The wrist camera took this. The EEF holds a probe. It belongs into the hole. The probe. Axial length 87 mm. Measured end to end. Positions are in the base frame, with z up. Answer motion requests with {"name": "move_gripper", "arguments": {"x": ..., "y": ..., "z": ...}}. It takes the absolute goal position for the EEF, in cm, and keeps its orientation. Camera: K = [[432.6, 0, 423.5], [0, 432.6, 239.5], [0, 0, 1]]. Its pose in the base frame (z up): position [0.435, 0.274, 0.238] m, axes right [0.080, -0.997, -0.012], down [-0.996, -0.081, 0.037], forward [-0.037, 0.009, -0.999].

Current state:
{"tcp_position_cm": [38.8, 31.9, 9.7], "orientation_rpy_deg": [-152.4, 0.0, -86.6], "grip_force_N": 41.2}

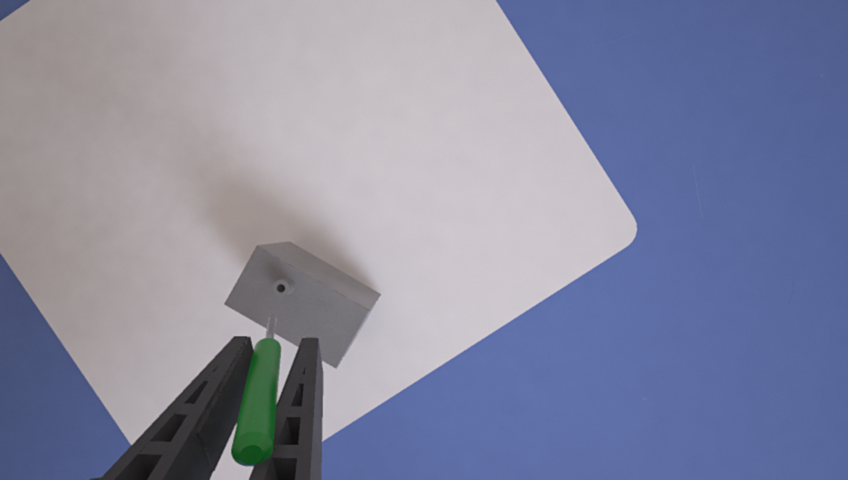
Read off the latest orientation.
[-152.4, 0.0, -86.6]
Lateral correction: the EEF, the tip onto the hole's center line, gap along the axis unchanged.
{"name": "move_gripper", "arguments": {"x": 39.8, "y": 31.9, "z": 9.7}}
